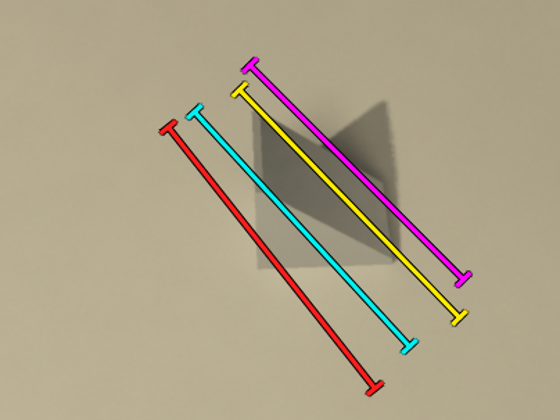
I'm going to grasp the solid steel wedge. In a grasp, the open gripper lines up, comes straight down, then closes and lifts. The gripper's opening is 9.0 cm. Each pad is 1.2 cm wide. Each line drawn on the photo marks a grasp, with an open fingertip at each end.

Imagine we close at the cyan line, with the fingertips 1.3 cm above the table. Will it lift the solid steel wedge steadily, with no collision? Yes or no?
Yes
